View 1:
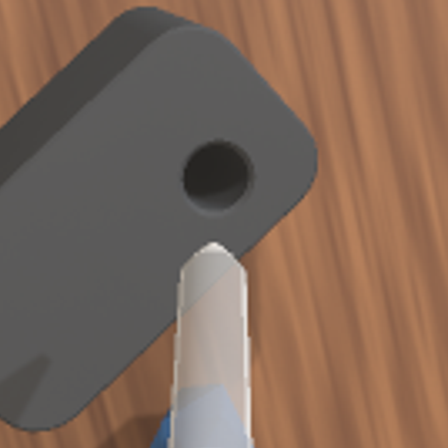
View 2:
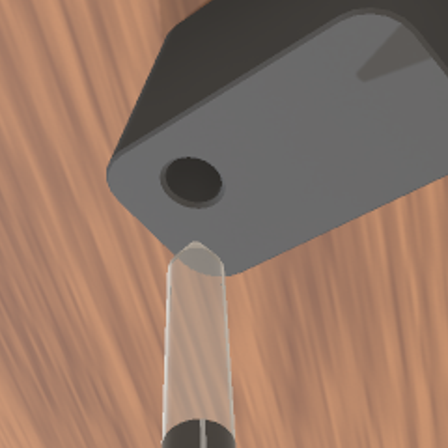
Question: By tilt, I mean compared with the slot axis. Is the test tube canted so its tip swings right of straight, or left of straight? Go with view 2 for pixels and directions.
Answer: Left

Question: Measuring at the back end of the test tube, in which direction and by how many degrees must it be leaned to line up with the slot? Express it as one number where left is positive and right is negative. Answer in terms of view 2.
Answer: +8.8°

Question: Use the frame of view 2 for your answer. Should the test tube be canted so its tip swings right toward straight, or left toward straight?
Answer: Right

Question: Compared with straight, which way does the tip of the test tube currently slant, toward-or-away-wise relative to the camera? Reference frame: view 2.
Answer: Away from the camera

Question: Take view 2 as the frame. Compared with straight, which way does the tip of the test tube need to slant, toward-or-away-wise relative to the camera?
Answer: Toward the camera

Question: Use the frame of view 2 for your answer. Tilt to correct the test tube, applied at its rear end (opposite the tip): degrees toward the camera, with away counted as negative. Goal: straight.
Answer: -16.9°

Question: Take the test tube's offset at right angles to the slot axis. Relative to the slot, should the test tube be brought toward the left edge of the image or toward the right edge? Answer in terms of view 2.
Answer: It should be brought toward the left edge.

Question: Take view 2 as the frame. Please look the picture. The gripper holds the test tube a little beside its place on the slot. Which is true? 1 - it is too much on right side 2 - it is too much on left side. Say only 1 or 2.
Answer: 1

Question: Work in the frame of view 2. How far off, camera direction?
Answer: 5.7 mm too close to the camera.

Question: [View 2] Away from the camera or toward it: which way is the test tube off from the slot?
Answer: toward

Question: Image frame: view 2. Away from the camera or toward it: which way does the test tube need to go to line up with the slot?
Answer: away
